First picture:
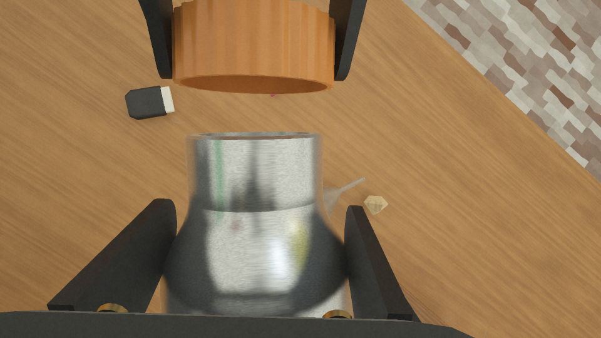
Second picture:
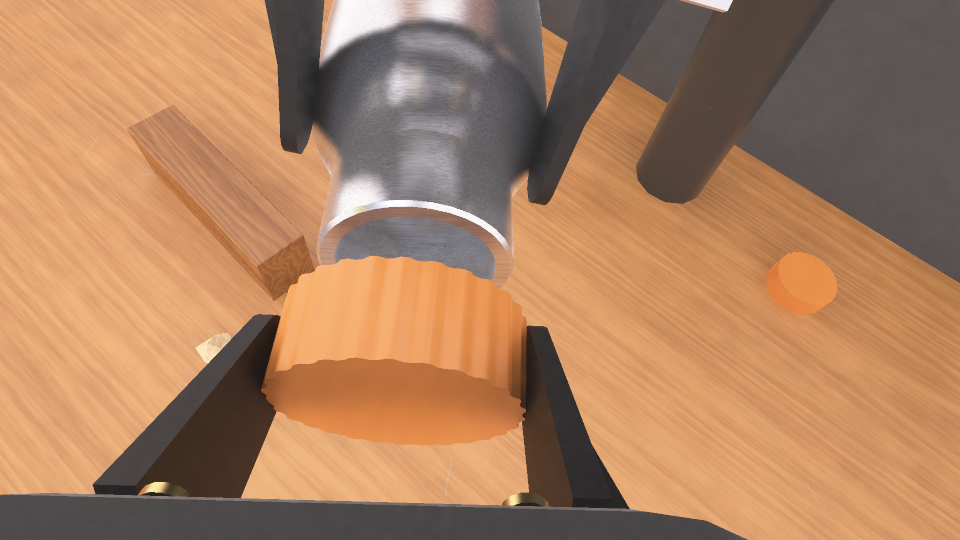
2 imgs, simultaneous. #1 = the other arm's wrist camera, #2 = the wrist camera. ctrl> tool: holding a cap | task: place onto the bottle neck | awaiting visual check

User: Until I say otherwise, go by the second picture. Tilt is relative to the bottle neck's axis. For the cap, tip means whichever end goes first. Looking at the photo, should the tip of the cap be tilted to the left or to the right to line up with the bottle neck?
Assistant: To the left.
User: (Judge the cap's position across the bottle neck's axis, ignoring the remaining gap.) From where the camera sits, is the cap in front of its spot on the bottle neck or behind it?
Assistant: in front
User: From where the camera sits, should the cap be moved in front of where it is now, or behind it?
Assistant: behind
